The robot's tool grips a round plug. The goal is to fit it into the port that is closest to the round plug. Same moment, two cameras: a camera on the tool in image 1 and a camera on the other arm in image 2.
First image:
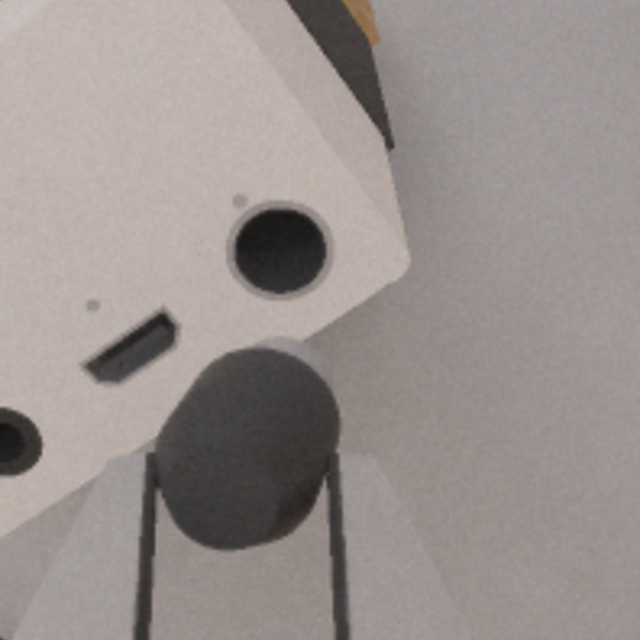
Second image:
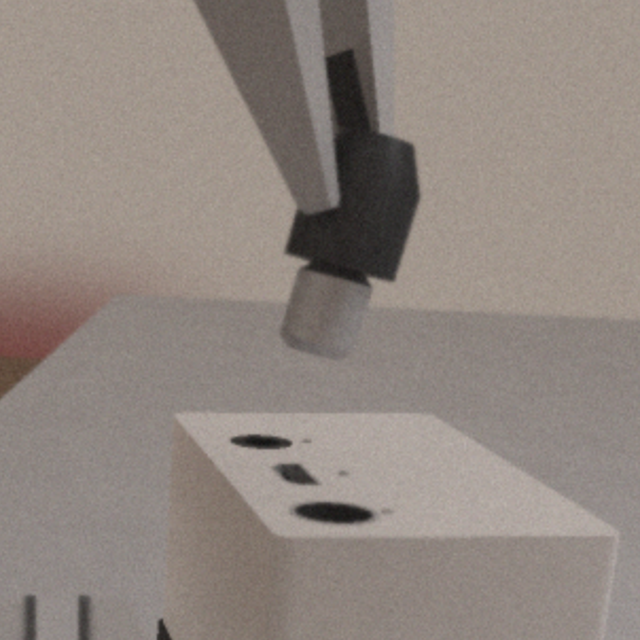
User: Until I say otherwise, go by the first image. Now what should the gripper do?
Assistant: Swing the round plug's tail end 12° right and 9° away from the camera, pivoting on its tip. Shift the round plug 5.6 mm toward the camera. Then slide it straight in.

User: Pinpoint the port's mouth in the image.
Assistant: (280, 251)

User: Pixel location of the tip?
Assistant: (285, 379)

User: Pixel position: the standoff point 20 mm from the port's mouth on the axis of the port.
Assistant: (282, 317)

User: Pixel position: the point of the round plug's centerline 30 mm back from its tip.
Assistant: (230, 481)

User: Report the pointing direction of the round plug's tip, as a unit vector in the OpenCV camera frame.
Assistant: [0.22, -0.41, 0.88]

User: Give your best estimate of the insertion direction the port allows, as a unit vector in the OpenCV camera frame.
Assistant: [0.01, -0.55, 0.84]

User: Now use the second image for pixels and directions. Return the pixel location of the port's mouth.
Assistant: (333, 512)

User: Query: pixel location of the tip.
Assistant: (313, 354)

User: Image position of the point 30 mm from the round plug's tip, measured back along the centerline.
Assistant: (369, 165)

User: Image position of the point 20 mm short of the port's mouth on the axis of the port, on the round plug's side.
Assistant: (344, 392)

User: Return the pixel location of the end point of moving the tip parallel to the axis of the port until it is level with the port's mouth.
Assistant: (300, 508)

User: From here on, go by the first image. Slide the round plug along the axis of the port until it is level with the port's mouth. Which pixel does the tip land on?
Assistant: (283, 288)

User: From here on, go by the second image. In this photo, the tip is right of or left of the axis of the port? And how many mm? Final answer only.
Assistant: Left, 5.4 mm

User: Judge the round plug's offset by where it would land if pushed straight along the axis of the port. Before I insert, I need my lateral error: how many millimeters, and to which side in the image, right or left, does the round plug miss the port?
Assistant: 5.4 mm, left

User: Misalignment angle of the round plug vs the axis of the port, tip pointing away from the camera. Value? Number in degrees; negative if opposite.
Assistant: -8
